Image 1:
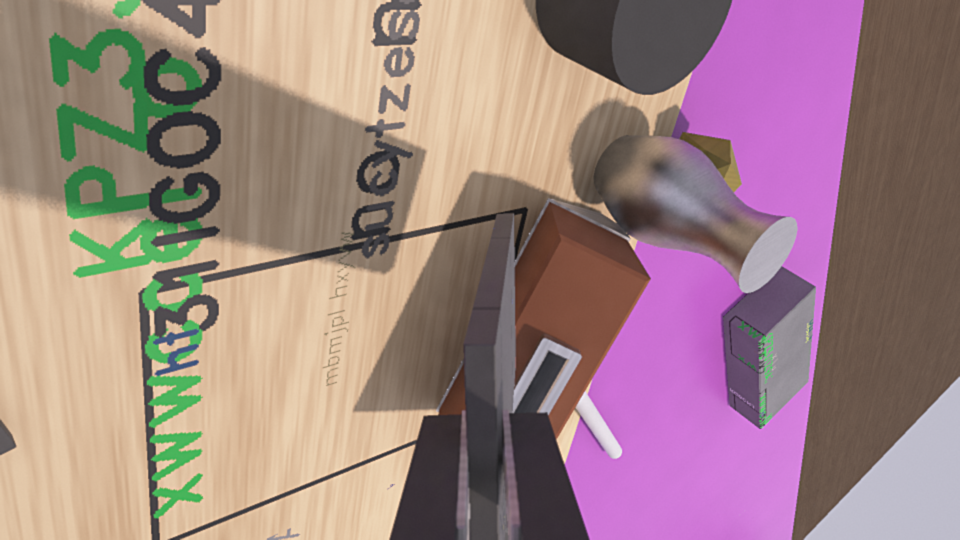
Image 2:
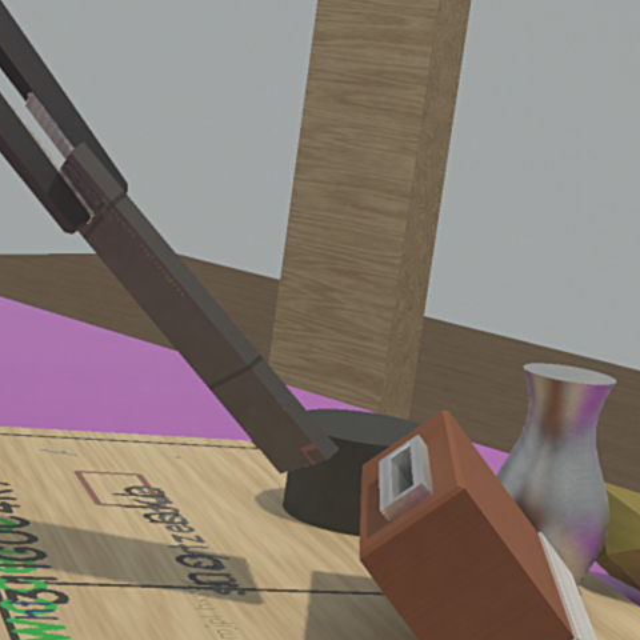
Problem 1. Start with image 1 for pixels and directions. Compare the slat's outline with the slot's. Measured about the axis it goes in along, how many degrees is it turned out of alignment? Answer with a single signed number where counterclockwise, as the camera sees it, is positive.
+28 degrees

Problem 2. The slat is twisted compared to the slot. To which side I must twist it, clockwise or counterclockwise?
Clockwise

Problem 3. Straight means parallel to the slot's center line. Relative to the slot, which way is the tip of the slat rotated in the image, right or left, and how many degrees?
Right, 2 degrees

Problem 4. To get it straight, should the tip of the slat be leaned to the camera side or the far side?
Lean it 3° to the camera side.

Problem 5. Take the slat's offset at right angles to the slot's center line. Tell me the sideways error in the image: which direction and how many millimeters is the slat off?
Left, 3 mm

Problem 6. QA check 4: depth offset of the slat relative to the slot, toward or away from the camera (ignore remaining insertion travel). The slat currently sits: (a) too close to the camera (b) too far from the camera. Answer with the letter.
a

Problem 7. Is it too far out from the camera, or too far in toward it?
Too far in toward the camera, 41 mm.

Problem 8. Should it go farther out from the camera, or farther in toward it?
Farther out from the camera, 41 mm.
